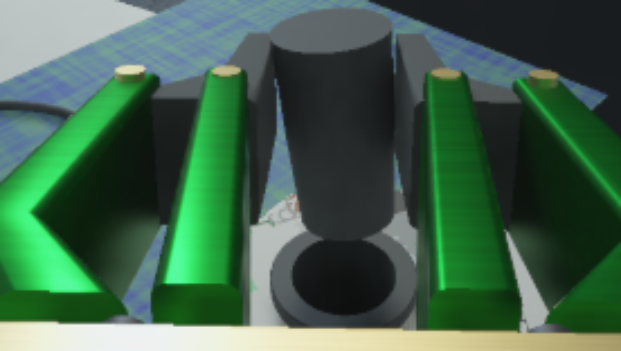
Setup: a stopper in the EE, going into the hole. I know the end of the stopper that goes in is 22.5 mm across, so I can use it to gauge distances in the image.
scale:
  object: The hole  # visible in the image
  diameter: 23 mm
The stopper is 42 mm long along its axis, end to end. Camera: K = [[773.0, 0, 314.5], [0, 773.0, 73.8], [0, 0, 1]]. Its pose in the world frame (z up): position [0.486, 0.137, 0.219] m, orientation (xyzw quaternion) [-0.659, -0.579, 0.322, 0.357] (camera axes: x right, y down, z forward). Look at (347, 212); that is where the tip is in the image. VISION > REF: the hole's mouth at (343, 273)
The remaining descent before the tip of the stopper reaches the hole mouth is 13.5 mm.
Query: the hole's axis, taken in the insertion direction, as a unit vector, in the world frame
[0.00, 0.00, -1.00]

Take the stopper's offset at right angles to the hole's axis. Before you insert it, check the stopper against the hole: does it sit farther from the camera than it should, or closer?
Farther

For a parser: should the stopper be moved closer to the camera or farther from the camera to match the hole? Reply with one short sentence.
It should be moved closer to the camera.

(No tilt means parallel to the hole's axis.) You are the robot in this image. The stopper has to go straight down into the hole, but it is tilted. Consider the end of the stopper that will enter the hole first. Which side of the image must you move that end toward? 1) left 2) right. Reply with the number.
1

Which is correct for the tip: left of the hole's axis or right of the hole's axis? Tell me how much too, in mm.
0.7 mm right

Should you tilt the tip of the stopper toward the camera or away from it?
away

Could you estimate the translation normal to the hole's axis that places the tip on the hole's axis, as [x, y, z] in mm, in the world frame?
[4.7, -1.4, 0.0]

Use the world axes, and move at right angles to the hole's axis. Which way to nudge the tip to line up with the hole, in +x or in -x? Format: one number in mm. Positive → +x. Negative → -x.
4.7

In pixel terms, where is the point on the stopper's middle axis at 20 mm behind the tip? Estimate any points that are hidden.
(339, 130)

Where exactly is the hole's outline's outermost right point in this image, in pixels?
(396, 275)

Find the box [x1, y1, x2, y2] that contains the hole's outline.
[291, 236, 395, 315]

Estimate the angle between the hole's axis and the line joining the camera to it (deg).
43

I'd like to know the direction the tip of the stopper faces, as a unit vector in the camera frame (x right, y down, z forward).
[0.09, 0.91, 0.41]

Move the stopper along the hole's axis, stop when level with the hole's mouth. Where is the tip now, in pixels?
(346, 257)

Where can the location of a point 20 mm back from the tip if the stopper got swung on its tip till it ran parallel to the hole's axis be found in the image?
(348, 138)
